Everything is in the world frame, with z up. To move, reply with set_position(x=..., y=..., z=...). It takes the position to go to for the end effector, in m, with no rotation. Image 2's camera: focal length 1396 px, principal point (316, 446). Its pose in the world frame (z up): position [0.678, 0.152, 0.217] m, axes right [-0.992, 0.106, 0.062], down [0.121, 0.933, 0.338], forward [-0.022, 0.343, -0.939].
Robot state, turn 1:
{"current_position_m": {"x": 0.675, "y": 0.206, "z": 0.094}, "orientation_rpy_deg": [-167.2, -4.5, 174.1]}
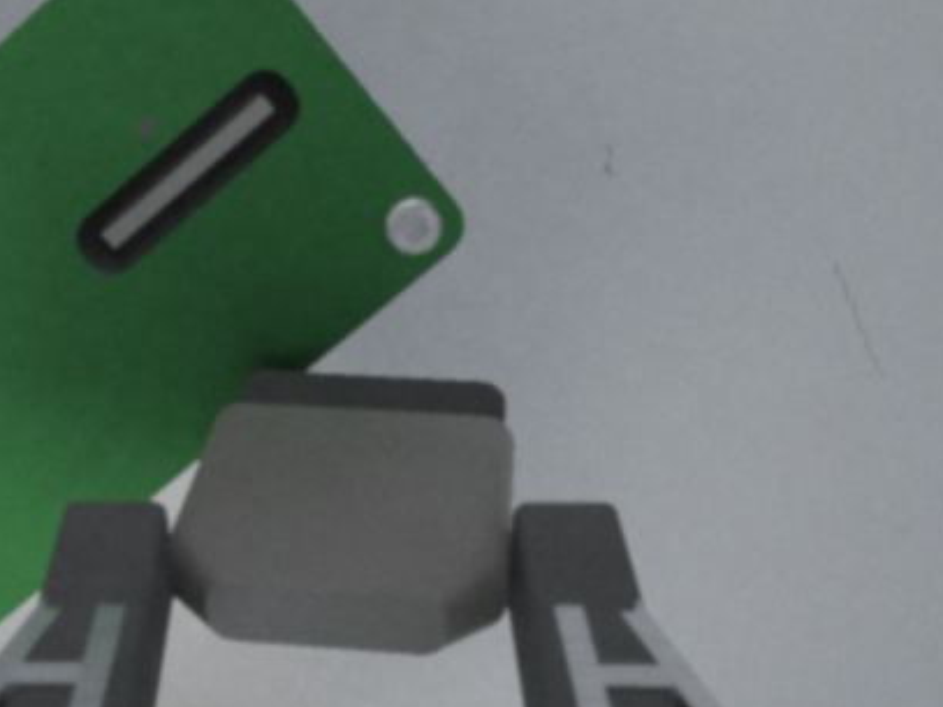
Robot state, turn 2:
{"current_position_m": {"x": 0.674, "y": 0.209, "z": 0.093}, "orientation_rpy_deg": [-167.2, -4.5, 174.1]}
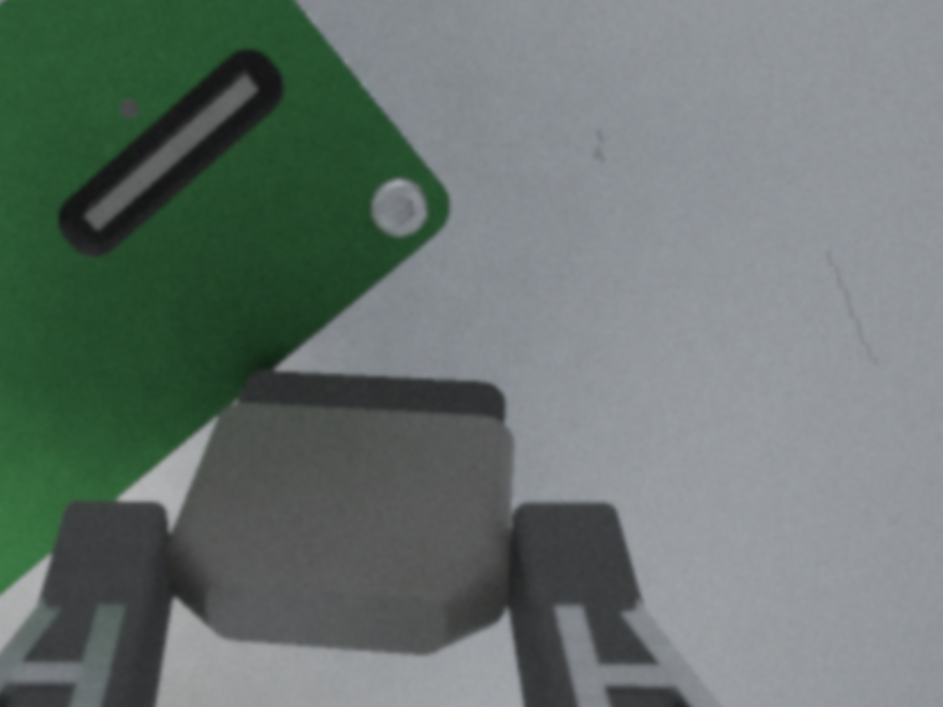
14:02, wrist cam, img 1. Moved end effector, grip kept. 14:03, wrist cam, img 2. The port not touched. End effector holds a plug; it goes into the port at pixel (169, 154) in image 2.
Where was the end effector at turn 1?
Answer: {"x": 0.675, "y": 0.206, "z": 0.094}
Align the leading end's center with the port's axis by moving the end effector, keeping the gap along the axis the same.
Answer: set_position(x=0.694, y=0.180, z=0.093)
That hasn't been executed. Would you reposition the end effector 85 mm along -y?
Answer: set_position(x=0.674, y=0.124, z=0.093)
